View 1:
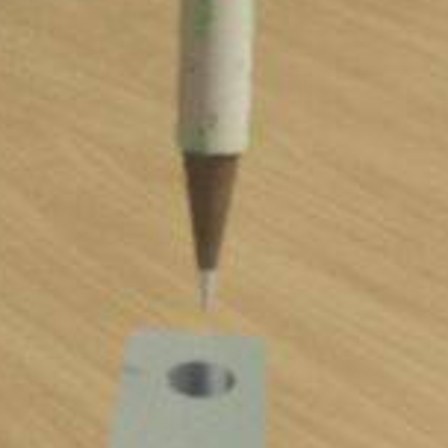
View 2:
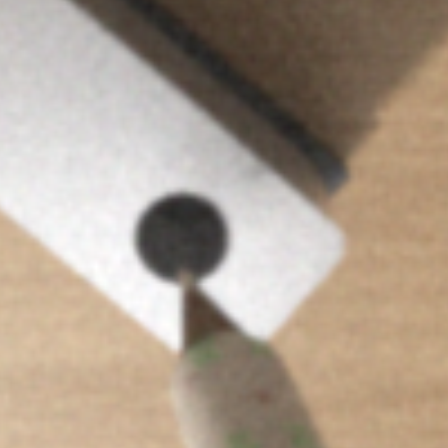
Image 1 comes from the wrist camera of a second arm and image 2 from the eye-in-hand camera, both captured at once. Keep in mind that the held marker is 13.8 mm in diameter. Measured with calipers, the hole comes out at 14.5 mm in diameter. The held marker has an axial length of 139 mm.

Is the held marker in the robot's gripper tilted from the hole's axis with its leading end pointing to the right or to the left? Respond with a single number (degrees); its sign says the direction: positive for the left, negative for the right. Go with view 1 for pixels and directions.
-1
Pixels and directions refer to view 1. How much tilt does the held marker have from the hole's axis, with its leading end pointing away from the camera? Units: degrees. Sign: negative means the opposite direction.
-12
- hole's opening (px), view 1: [200, 379]
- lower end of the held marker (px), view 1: [205, 307]
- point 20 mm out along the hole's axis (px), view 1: [205, 293]
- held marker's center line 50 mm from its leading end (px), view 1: [214, 57]
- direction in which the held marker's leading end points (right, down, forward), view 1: [-0.05, 0.96, 0.27]
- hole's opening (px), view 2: [181, 239]
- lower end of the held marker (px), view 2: [184, 276]
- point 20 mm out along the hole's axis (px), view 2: [179, 278]
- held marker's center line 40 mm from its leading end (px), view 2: [242, 416]
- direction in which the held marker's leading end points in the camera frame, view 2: [-0.17, -0.50, 0.85]
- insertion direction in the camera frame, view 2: [0.00, -0.41, 0.91]
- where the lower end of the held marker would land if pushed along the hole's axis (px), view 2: [185, 244]
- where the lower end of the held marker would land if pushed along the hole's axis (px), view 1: [201, 376]
